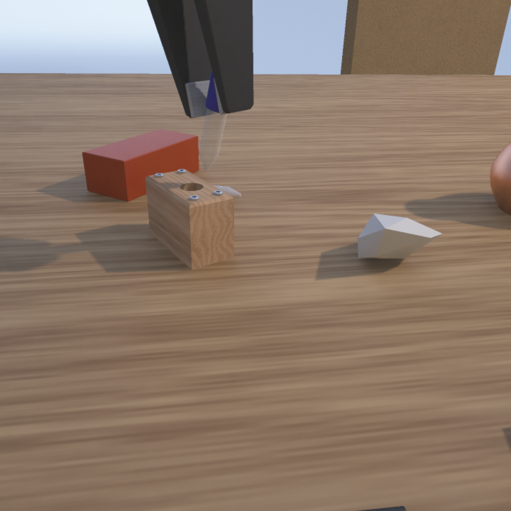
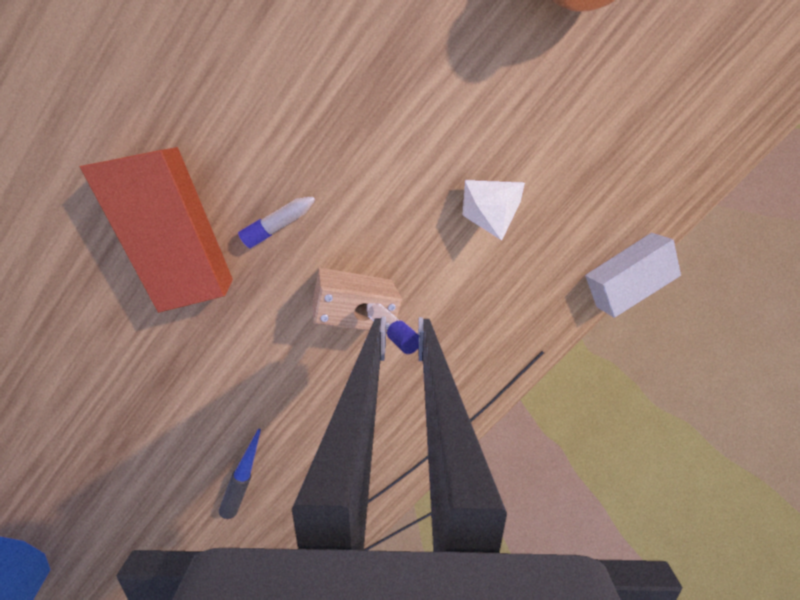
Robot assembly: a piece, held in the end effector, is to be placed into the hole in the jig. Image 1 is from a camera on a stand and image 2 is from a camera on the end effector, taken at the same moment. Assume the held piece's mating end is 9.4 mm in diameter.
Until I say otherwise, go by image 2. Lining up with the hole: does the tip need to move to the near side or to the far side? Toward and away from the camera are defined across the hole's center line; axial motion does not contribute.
Far side
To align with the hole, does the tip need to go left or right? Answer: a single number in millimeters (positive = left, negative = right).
4.0
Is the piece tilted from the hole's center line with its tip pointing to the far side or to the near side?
Near side
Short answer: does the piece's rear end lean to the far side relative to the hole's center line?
Yes
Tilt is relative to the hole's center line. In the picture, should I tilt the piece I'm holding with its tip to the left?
No
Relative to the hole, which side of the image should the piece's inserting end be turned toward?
Right
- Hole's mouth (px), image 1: [191, 186]
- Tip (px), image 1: [205, 169]
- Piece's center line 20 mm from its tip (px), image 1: [212, 132]
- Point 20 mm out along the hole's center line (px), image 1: [189, 146]
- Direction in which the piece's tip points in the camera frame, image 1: [-0.23, 0.76, 0.61]
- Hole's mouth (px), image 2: [364, 312]
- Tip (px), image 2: [369, 305]
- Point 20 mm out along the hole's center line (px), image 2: [369, 328]
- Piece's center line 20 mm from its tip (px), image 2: [385, 320]
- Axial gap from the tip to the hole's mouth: 7.7 mm
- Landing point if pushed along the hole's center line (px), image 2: [367, 299]
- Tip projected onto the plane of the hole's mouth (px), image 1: [205, 184]
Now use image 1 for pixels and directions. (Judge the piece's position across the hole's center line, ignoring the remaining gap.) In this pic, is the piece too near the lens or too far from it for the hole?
Too far
